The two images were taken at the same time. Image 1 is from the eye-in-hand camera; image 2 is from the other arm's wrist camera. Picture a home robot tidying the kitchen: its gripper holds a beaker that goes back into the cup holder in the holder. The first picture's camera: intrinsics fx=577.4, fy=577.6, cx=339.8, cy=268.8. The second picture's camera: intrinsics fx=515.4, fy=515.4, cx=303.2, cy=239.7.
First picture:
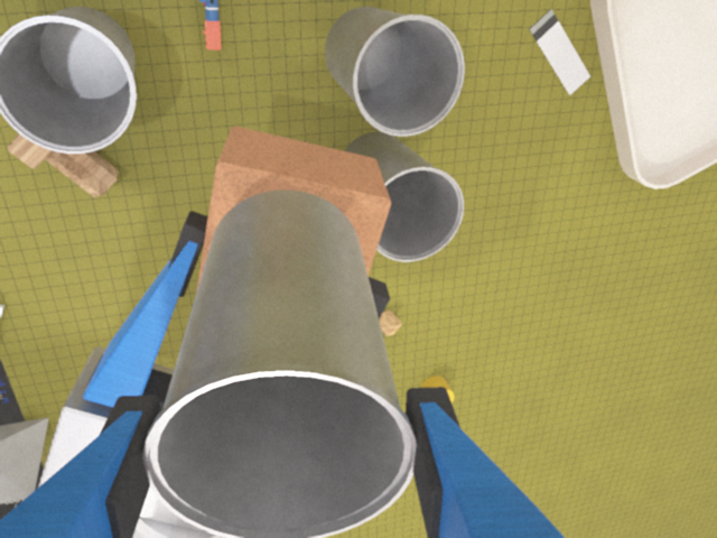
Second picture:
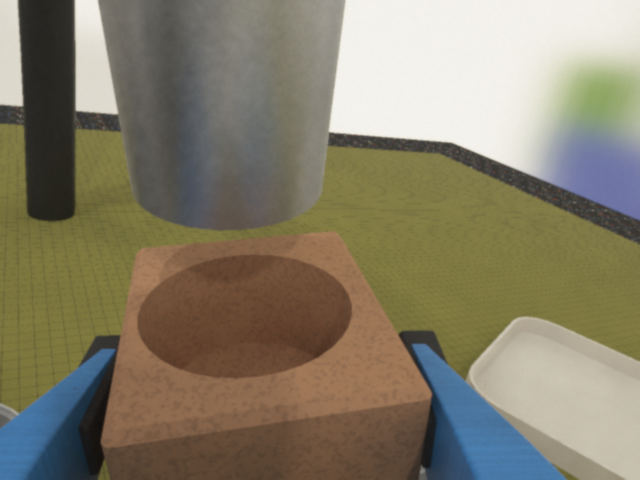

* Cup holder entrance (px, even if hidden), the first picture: (280, 274)
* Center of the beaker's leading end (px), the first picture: (286, 256)
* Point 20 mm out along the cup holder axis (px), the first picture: (278, 301)
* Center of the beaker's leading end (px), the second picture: (229, 181)
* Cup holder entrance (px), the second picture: (246, 305)
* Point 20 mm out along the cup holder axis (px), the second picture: (242, 233)
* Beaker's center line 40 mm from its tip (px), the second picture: (225, 19)
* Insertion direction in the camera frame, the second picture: [0.00, 0.89, 0.46]
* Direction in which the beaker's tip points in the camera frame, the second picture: [-0.06, 0.84, 0.53]
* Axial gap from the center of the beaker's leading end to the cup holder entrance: 25.1 mm
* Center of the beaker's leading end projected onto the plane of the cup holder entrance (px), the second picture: (234, 264)
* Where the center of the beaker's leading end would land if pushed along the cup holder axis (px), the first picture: (288, 224)

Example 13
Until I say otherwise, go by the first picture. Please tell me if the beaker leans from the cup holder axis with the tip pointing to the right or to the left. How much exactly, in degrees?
Left, 1 degree

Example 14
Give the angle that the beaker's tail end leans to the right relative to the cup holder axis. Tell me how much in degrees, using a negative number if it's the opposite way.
1

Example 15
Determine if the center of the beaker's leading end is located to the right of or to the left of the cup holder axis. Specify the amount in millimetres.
Right, 1.8 mm

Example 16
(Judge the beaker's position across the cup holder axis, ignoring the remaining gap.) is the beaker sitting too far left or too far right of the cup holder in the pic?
too far right

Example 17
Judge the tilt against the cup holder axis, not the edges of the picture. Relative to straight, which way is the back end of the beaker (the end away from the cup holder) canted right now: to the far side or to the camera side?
Far side

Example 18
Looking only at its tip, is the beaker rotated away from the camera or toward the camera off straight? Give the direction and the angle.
Toward the camera, 6°

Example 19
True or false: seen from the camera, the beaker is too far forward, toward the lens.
True

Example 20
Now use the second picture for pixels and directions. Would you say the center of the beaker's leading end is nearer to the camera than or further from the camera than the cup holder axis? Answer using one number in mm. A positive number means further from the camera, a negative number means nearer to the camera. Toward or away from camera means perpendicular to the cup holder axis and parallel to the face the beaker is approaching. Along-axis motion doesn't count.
21.1

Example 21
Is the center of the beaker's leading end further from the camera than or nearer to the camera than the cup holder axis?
Further

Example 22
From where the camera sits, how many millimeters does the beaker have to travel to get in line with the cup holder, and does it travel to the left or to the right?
2.4 mm, to the right
